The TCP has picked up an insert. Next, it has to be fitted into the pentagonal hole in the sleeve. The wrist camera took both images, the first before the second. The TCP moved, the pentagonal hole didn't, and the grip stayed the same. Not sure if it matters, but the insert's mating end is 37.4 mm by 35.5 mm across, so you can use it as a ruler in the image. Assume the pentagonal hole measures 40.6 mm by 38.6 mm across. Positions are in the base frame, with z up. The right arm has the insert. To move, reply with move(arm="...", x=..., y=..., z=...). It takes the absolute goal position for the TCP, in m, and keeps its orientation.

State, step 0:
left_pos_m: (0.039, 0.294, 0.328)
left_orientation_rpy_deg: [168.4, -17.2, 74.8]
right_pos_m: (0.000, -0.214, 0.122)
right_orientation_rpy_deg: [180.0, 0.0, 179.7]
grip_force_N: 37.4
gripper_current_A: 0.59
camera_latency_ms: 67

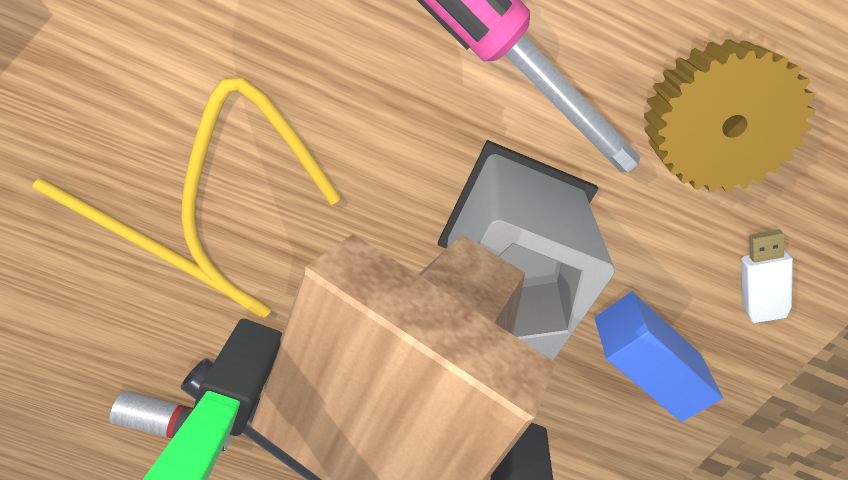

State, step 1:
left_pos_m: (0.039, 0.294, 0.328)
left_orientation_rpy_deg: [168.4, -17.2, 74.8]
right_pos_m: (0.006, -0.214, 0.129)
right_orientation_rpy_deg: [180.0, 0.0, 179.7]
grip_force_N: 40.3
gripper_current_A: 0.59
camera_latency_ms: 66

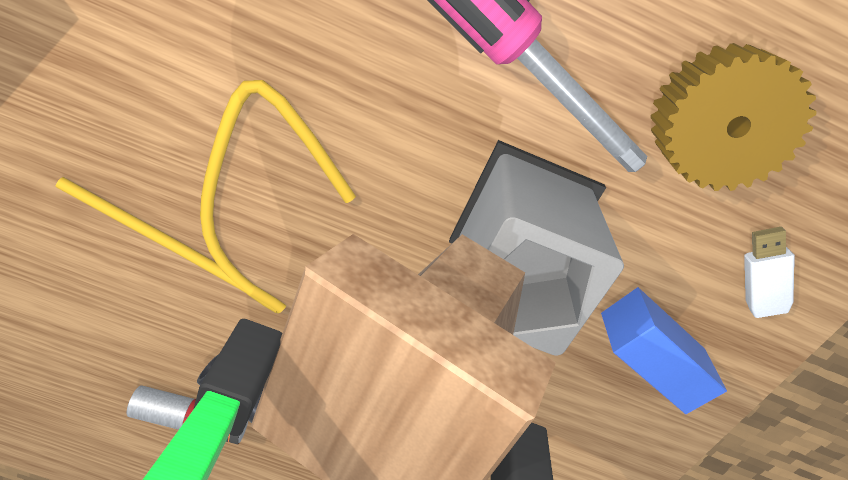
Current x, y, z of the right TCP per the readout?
(0.006, -0.214, 0.129)

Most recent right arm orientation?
[180.0, 0.0, 179.7]

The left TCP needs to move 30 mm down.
move(arm="left", x=0.039, y=0.294, z=0.298)
